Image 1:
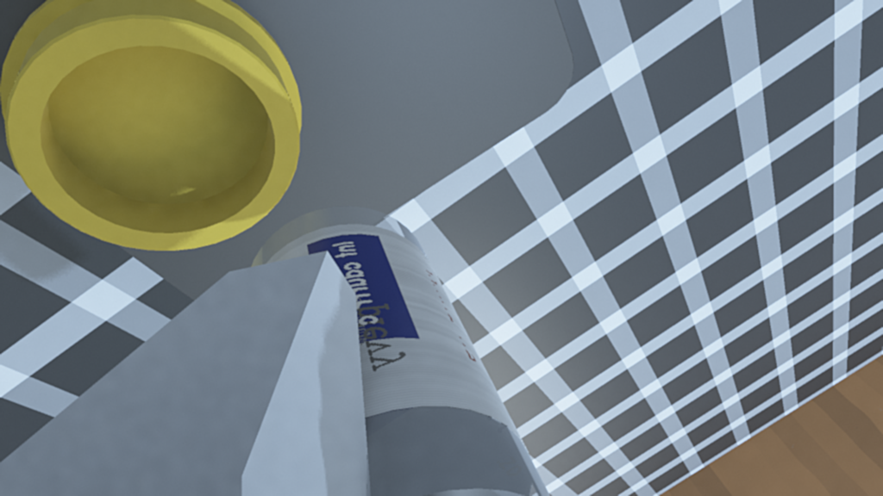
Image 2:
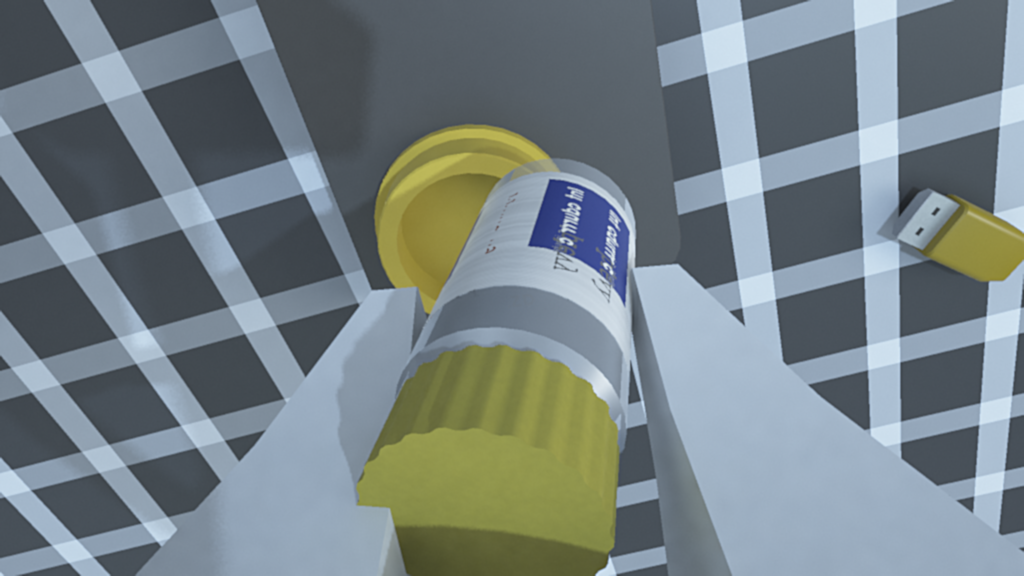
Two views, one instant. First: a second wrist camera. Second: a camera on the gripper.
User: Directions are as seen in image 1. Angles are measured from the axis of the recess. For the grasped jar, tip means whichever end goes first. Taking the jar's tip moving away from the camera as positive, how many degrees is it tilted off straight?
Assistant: 11°
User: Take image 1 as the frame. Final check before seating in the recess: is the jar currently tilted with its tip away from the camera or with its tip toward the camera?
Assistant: It is tilted with its tip 11° away from the camera.
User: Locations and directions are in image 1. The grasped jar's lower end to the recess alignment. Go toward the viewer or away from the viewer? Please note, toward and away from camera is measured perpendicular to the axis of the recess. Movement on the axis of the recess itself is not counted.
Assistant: Toward
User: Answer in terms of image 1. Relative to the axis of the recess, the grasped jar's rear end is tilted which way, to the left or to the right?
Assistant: Left
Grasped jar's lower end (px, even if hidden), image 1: (339, 280)
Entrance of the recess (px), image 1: (166, 149)
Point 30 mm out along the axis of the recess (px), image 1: (170, 269)
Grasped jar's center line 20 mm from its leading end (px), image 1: (361, 367)
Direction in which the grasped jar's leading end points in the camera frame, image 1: [-0.28, -0.47, 0.84]
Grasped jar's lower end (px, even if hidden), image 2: (558, 226)
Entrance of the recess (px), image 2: (474, 245)
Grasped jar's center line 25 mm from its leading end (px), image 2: (538, 305)
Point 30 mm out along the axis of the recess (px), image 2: (470, 320)
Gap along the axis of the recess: 27 mm
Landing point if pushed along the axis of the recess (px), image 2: (547, 169)
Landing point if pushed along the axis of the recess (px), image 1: (306, 181)
